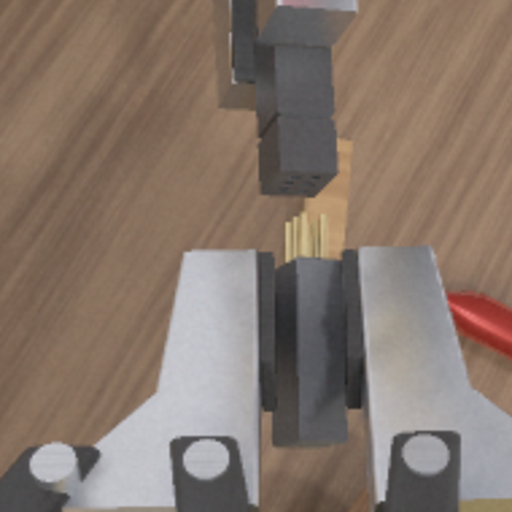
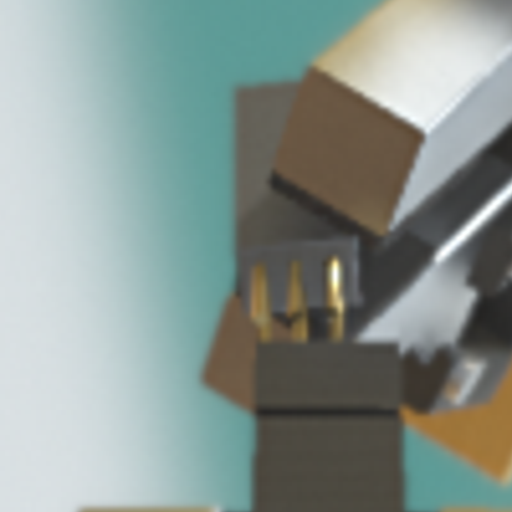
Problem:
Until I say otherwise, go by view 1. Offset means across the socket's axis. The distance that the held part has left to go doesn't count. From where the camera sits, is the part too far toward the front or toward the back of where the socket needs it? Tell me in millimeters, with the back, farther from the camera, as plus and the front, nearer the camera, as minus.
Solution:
+2 mm
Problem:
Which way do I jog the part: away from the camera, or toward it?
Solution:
toward
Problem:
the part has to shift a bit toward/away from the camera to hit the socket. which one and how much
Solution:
toward, 2 mm
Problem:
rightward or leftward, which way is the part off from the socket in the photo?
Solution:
rightward
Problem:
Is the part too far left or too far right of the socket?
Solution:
right
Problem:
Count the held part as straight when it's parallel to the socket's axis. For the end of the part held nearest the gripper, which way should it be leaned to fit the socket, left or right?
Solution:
right
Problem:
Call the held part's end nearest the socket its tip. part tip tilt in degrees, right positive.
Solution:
2
